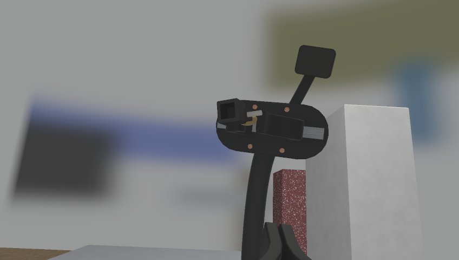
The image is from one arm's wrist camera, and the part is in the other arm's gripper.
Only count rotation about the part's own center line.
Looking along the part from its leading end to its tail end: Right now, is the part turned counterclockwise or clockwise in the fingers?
counterclockwise

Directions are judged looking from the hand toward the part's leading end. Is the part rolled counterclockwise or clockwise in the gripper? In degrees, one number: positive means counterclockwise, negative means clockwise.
-13

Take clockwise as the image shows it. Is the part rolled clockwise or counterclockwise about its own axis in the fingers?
counterclockwise

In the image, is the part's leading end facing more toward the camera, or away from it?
toward
